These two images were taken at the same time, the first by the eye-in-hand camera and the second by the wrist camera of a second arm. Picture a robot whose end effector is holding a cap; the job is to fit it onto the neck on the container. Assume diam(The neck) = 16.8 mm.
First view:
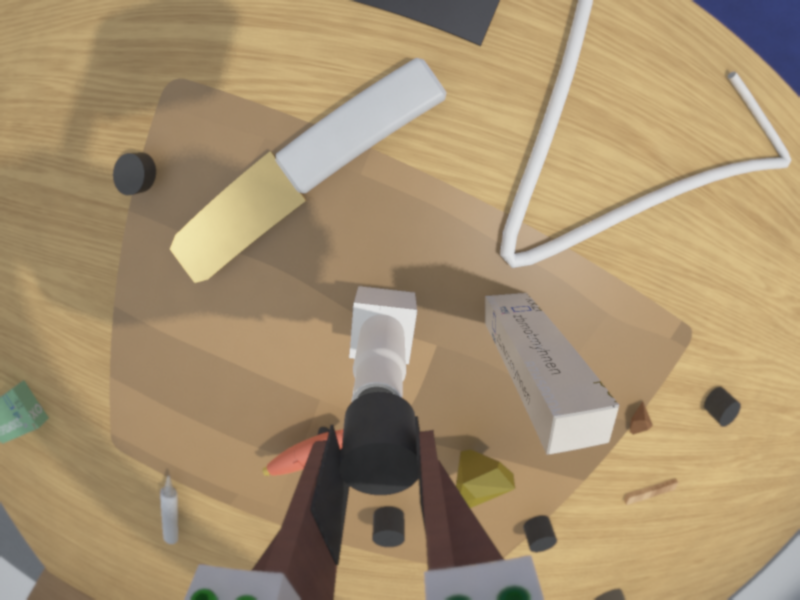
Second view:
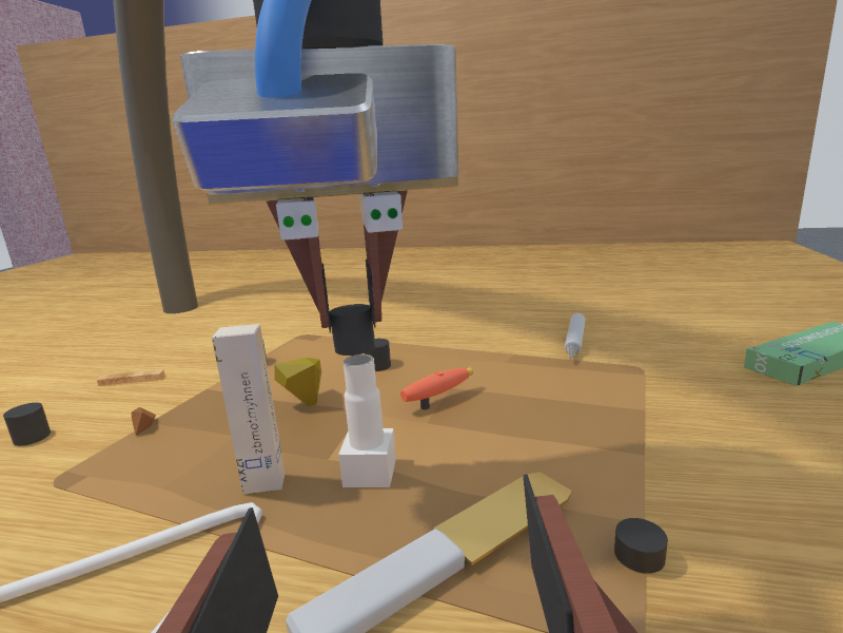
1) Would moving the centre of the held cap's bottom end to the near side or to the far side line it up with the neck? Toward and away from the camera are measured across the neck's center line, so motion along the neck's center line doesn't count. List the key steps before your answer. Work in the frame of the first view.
The first view: leading end at (379, 418), neck at (377, 403)
The second view: leading end at (355, 348), neck at (358, 359)
Let g be the gap along the axis, d the offset away from the first view's camera, and s the offset to the right in the first view
s ≈ 1.2 mm
In the first view it looks 4.8 mm out along the axis: 0.6 g + 0.8 d - 0.01 s = 4.8
In the second view it looks 6.4 mm out along the axis: 0.92 g + 0.37 d + 0.07 s = 6.4
Solving: g = 6.4 mm, d = 1.2 mm
So: near side

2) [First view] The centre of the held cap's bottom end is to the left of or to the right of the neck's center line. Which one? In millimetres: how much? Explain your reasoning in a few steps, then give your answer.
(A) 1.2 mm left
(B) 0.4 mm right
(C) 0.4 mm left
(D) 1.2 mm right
Leading end at (379, 418), neck at (377, 403)
Gap along the axis ≈ 6.3 mm
Pushed straight on, it lands at (380, 407)
Its miss has a component of 3.8 px right
Scale that way ≈ 3.05 px/mm
Offset = 3.8 / 3.05 = 1.2 mm
So: D
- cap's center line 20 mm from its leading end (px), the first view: (380, 465)
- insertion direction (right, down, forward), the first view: [-0.01, -0.35, 0.94]
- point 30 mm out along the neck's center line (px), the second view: (353, 307)
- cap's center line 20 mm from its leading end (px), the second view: (350, 313)
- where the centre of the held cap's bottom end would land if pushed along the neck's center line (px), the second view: (356, 359)
